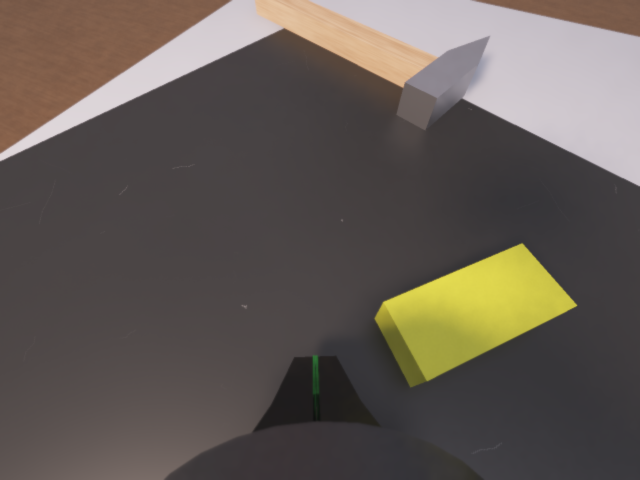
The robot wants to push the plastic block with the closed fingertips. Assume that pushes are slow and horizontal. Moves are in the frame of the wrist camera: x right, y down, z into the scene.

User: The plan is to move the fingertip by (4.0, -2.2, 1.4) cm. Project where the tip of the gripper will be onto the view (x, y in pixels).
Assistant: (410, 306)

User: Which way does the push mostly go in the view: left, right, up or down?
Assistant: right

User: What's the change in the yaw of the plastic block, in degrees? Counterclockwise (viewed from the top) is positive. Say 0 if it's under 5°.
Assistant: -14

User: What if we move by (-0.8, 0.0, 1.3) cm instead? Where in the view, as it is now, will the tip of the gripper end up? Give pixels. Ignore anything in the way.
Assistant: (298, 359)

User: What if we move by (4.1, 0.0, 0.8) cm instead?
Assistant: (417, 364)

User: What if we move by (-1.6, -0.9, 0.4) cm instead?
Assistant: (275, 345)

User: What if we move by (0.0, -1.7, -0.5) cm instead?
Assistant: (315, 331)
